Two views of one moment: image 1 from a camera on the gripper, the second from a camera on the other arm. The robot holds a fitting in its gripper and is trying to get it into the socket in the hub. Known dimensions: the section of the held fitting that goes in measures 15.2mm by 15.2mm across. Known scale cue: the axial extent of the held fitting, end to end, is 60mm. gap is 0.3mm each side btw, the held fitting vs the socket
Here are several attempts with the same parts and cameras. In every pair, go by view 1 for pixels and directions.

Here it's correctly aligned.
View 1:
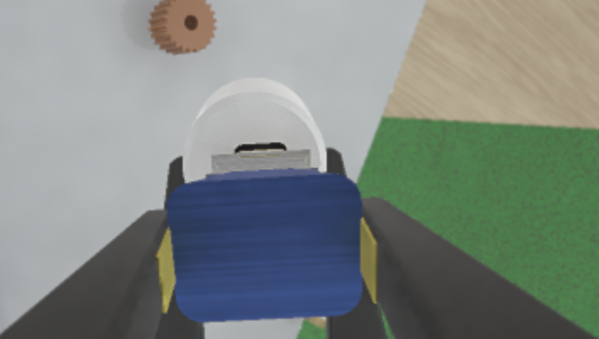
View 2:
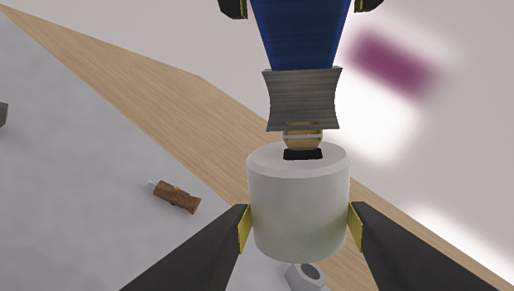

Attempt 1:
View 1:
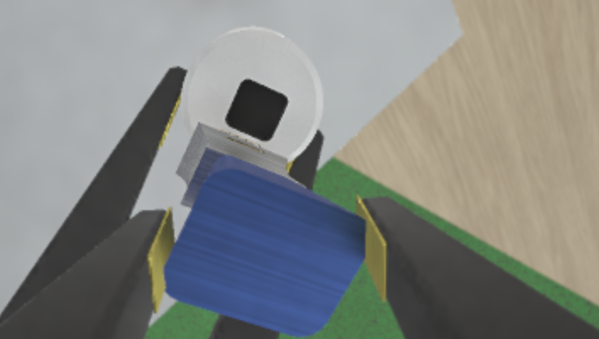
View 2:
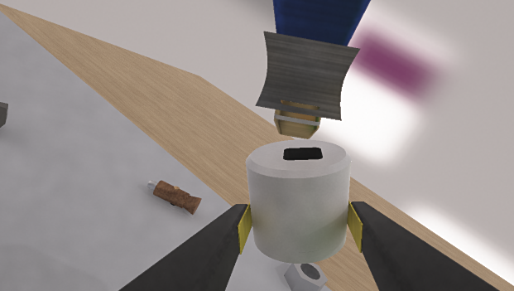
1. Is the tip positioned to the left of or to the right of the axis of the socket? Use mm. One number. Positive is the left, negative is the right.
8.2
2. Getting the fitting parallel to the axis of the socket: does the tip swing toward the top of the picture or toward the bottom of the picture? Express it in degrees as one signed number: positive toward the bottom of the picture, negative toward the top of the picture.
7
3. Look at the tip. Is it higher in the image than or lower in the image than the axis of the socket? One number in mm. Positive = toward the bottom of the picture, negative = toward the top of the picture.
11.1
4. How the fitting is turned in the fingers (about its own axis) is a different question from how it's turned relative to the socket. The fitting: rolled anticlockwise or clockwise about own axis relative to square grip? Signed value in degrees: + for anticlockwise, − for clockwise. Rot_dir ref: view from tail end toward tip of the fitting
-29
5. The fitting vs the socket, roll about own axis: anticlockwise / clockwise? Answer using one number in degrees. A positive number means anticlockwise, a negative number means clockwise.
-1
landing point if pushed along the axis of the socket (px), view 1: (229, 146)

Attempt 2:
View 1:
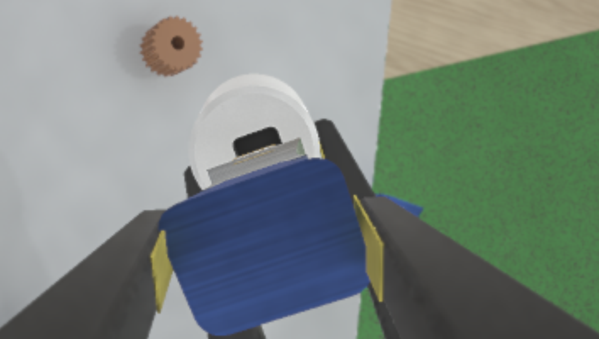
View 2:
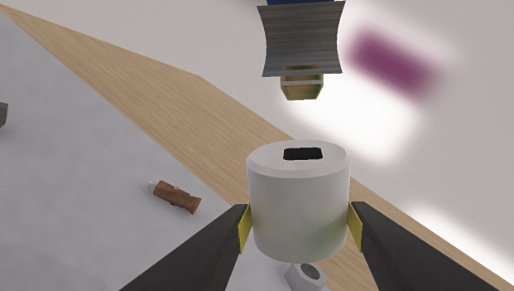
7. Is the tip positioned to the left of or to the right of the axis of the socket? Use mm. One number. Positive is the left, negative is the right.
0.0
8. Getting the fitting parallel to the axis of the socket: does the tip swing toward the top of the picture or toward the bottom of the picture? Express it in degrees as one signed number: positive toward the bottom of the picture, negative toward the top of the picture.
0
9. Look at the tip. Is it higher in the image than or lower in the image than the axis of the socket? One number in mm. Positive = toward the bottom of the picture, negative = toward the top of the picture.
0.1
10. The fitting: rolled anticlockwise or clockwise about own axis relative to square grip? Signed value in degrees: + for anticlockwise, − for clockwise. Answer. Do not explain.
16
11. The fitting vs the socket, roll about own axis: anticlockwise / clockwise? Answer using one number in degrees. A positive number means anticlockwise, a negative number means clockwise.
0
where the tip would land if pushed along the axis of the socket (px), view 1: (260, 154)

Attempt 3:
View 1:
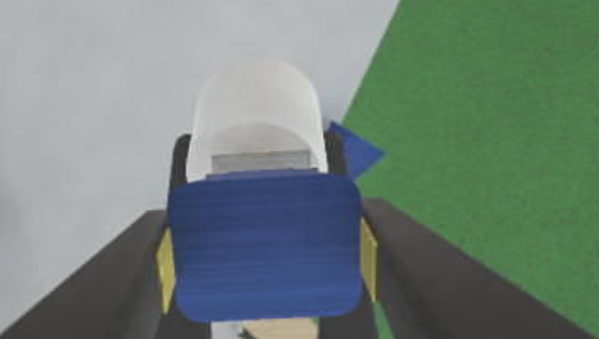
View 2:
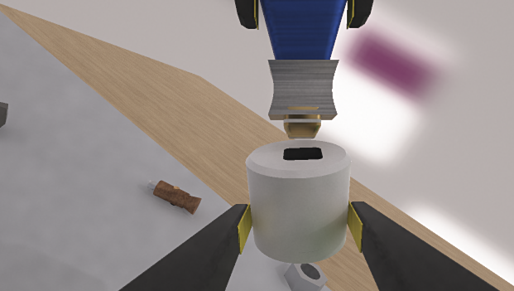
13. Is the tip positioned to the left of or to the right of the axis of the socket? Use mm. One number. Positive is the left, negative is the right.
0.5
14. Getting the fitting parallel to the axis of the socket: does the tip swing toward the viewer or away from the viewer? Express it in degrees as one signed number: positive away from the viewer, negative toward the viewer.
-20
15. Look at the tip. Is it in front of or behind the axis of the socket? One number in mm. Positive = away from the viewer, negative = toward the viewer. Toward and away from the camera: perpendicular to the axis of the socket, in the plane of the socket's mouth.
-6.7
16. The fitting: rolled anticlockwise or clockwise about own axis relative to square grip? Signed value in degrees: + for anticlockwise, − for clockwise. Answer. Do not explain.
0
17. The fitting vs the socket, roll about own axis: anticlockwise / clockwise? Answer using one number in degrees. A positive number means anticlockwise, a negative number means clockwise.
2
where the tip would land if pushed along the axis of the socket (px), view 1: (261, 162)
